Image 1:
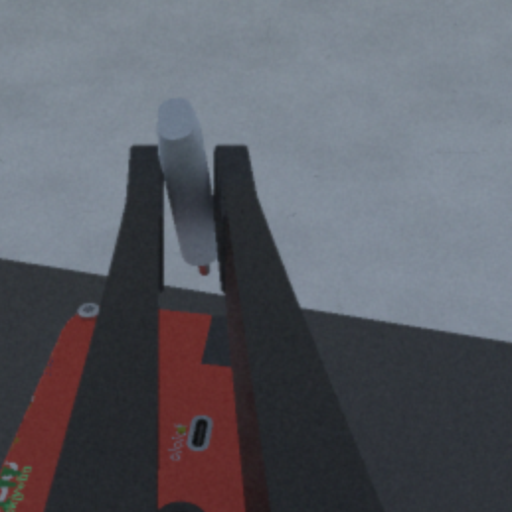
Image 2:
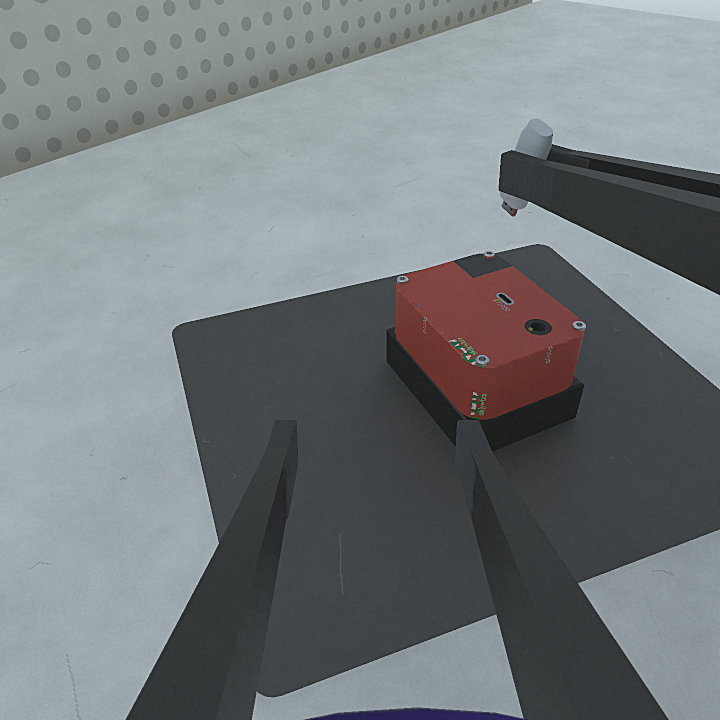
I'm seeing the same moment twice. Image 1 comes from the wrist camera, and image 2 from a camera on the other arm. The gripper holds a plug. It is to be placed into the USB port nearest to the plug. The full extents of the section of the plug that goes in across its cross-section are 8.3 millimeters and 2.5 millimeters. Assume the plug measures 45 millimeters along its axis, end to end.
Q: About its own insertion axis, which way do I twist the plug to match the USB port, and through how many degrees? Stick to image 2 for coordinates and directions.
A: Clockwise, through 11 degrees.

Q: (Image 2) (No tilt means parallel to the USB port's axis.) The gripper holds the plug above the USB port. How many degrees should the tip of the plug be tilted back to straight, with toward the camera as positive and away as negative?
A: +18°

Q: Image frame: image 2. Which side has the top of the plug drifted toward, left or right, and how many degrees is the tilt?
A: Right, 10°

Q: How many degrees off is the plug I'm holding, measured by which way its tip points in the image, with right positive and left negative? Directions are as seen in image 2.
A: -10°

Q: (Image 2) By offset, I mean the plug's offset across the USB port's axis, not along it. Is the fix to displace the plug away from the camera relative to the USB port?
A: No

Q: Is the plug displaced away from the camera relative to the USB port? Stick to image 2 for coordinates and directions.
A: Yes
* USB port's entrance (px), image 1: [200, 433]
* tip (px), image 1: [204, 259]
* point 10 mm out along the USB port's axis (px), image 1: [199, 398]
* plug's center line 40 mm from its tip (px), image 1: [178, 135]
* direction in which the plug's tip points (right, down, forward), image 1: [0.15, 0.72, 0.68]
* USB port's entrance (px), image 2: [505, 298]
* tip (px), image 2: [508, 210]
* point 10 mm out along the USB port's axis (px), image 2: [507, 280]
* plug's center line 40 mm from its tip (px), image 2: [537, 137]
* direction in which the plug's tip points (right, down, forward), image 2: [-0.07, 0.50, 0.86]
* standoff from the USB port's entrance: 42.7 mm
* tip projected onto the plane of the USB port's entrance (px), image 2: [497, 291]
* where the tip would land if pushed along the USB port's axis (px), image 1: [205, 412]

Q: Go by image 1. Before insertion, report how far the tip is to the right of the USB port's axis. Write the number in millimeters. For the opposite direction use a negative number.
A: 1.4

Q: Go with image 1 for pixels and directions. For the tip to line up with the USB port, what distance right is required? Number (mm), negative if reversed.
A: -1.4

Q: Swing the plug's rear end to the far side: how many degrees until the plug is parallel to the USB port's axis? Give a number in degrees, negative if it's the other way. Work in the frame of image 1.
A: 20

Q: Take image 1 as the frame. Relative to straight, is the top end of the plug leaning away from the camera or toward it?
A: It leans 20 degrees toward the camera.
